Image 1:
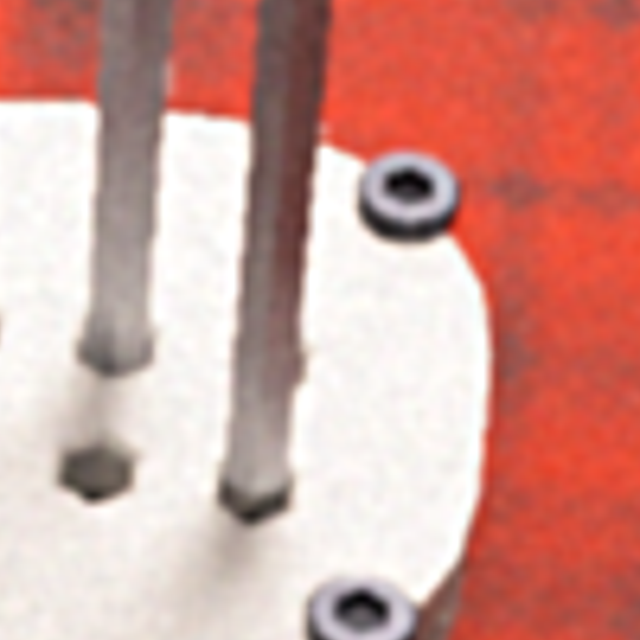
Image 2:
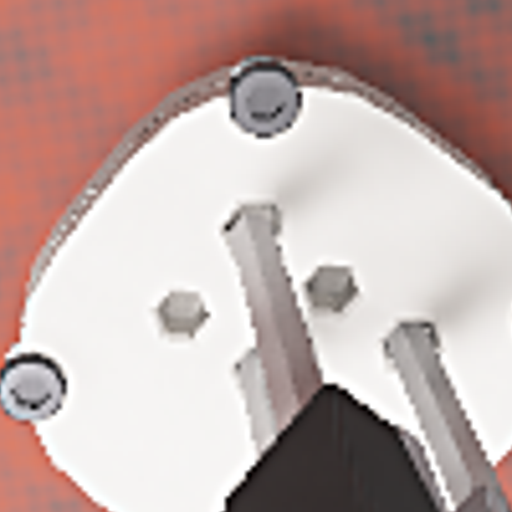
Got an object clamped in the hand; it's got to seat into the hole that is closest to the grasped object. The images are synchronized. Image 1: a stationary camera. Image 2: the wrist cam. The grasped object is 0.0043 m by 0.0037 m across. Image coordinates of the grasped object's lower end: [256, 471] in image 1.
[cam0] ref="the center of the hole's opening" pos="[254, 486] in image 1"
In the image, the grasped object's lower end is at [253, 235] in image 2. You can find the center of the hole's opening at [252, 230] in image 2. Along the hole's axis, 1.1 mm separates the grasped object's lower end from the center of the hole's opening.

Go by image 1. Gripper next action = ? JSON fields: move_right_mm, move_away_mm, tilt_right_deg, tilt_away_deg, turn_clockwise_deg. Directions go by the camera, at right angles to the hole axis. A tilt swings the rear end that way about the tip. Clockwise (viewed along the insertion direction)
{"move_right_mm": 0.0, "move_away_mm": -0.1, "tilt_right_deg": 0, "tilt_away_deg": 0, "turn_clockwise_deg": 0}
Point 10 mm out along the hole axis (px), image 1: [266, 364]
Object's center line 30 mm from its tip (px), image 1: [289, 81]
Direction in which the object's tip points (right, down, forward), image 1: [0.01, 0.68, 0.74]
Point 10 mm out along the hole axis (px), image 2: [262, 267]
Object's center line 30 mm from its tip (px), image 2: [290, 365]
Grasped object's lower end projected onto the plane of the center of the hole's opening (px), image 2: [252, 231]
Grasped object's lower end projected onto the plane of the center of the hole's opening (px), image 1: [254, 485]
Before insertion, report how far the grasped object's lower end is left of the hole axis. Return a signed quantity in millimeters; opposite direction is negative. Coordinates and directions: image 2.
0.1
